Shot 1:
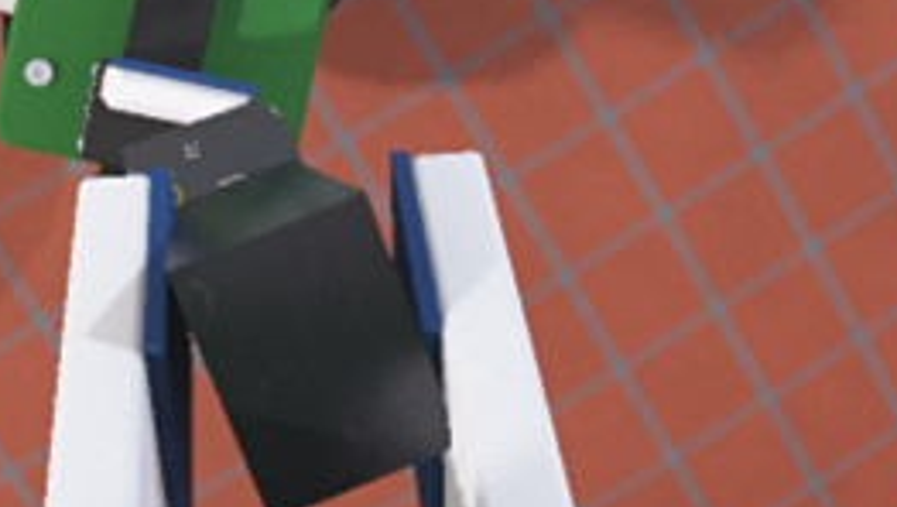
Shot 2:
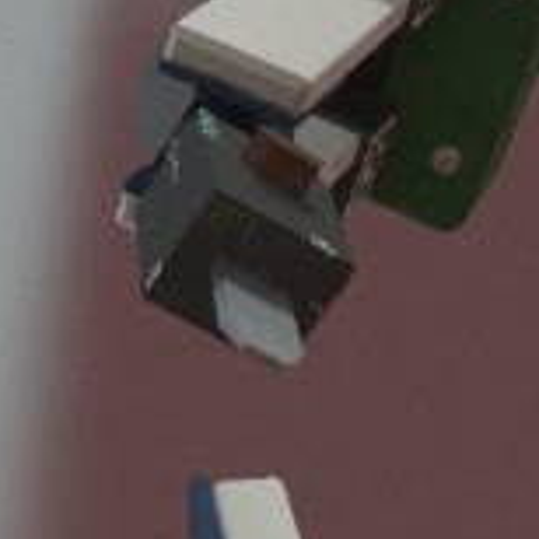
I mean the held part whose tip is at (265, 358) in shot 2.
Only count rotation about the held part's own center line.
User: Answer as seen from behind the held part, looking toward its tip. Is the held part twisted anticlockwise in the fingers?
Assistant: yes

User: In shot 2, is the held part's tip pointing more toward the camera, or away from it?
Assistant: toward

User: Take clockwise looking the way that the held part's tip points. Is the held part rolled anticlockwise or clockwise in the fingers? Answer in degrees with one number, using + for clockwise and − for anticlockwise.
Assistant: -17

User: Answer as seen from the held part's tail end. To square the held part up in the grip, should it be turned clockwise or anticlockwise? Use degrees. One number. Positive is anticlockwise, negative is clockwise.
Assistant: -17
